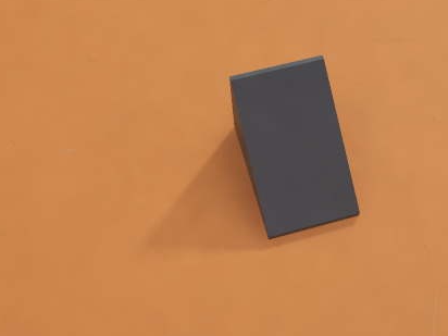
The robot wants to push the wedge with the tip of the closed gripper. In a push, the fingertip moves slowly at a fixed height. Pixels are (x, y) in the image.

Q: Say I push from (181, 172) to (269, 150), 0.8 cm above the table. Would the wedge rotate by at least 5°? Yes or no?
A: No

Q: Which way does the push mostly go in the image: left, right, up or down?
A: right
